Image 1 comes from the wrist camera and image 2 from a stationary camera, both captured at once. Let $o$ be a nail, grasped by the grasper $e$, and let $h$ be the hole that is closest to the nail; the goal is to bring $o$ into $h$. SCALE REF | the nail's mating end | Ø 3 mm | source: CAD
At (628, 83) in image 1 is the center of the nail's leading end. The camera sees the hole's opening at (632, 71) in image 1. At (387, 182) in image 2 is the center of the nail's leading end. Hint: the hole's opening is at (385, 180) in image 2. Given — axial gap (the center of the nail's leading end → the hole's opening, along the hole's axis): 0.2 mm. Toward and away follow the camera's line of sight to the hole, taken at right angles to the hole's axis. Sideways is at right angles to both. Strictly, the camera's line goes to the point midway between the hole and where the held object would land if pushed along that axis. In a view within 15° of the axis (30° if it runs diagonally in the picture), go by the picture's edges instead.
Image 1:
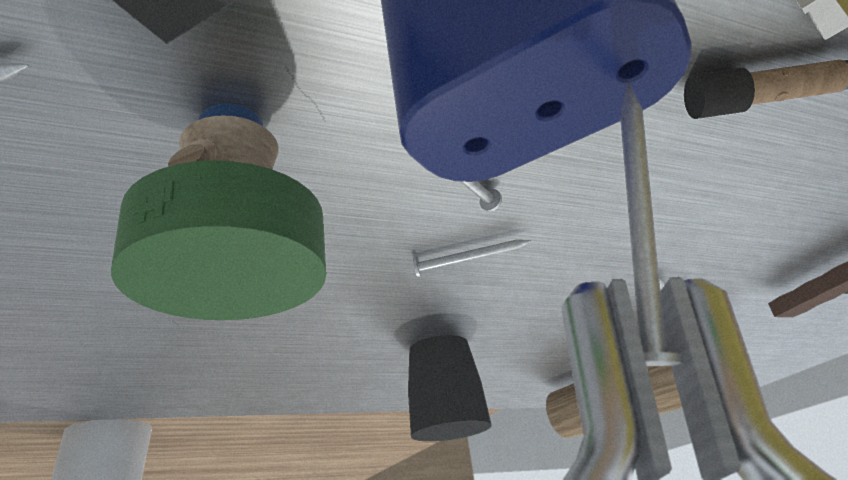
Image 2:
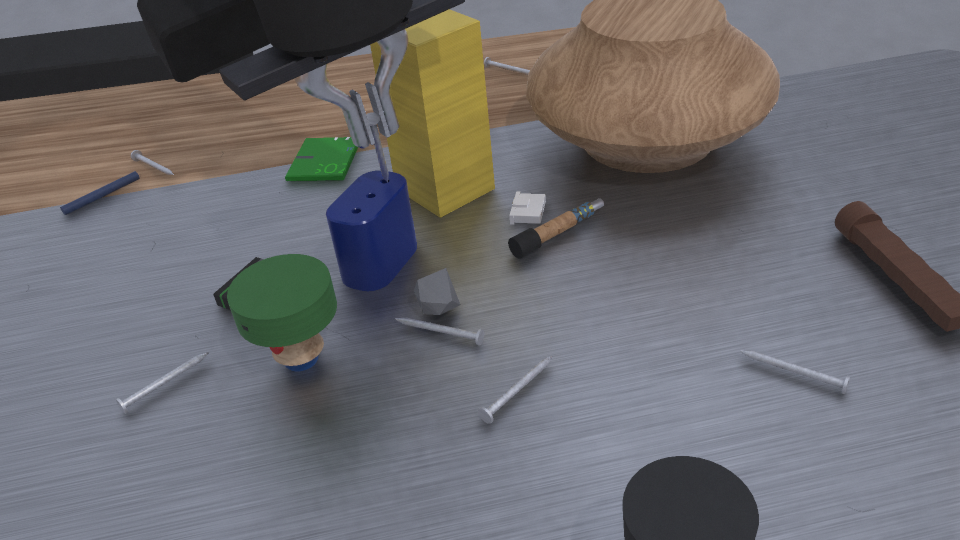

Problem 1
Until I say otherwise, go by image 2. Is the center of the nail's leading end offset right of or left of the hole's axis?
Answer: right

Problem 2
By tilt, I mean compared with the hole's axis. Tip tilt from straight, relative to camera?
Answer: 16° away from the camera.

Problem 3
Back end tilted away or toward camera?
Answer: toward

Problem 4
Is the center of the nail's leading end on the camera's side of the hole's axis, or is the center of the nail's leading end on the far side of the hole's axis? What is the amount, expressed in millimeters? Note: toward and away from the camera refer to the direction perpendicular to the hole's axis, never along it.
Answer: 1.9 mm to the camera's side

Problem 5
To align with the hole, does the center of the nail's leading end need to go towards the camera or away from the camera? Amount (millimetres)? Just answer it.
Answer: 1.9 mm away
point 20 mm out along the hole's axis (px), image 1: (683, 190)
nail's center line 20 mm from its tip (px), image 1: (641, 219)
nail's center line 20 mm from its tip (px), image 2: (379, 150)
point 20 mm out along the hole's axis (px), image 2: (377, 140)
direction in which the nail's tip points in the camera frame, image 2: [0.08, 0.58, 0.81]
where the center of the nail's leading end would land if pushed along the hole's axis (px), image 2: (387, 182)
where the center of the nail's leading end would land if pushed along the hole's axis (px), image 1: (628, 82)

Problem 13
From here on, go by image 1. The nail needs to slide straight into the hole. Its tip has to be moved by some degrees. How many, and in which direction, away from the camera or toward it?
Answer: 7 degrees, away from the camera.
